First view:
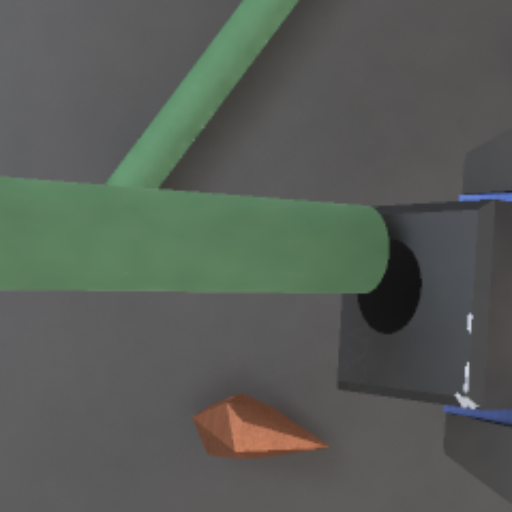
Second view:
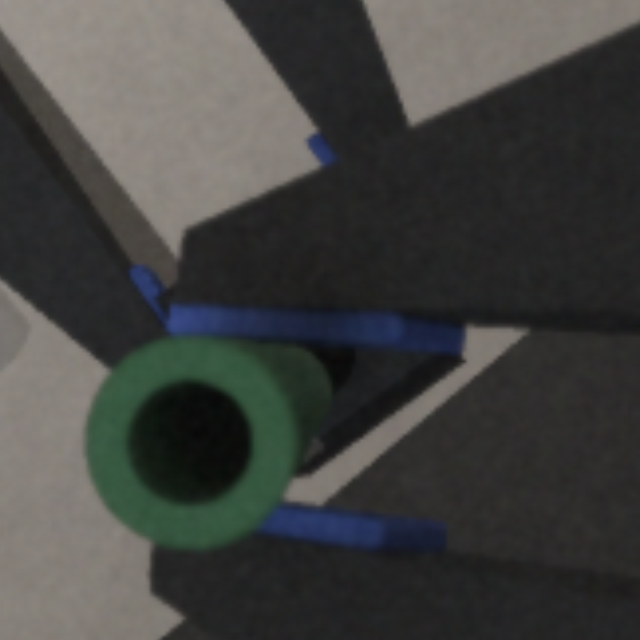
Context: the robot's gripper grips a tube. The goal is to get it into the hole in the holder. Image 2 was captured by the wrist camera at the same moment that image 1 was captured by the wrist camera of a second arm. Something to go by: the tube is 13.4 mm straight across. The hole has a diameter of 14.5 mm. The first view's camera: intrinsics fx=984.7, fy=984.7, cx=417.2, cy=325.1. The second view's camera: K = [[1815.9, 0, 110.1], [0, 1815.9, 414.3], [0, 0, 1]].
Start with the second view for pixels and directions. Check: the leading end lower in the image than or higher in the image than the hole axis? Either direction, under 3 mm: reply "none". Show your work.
Leading end at [282, 393], hole at [303, 352]
Gap along the axis ≈ 2.8 mm
Pushed straight in, it lands at [285, 394]
Its miss has a component of 41.3 px down in the image
Scale that way ≈ 7.2 px/mm
Offset = 41.3 / 7.2 = 5.7 mm
Final answer: lower

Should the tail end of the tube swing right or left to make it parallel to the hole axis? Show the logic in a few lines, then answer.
Leading end at [282, 393]
50 mm back along its center line: [263, 403]
If it were straight, that would be at [217, 380]
The difference has a component of 45.0 px right
At about 8.95 px/mm, that's 45.0 / 8.95 = 5.0 mm
Its tail end leans asin(5.0 / 50) = 6° that way, so its leading end points left
Final answer: left

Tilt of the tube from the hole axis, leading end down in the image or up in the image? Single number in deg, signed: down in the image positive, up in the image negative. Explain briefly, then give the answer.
Leading end at [282, 393]
50 mm back along its center line: [263, 403]
If it were straight, that would be at [217, 380]
The difference has a component of 23.3 px down in the image
At about 9.05 px/mm, that's 23.3 / 9.05 = 2.6 mm
Its tail end leans asin(2.6 / 50) = 3° that way, so its leading end points up in the image
Final answer: -3

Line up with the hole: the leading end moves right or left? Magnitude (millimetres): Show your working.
Leading end at [282, 393], hole at [303, 352]
Gap along the axis ≈ 2.8 mm
Pushed straight in, it lands at [285, 394]
Its miss has a component of 18.1 px left
Scale that way ≈ 7.17 px/mm
Offset = 18.1 / 7.17 = 2.5 mm
Final answer: right, 2.5 mm
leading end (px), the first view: [362, 249]
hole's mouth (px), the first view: [388, 286]
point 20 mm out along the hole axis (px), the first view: [281, 277]
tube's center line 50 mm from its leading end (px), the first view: [24, 234]
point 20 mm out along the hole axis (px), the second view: [282, 344]
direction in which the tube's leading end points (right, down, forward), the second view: [0.14, -0.03, 0.99]
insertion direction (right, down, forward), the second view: [0.24, 0.02, 0.97]
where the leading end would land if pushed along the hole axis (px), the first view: [376, 251]
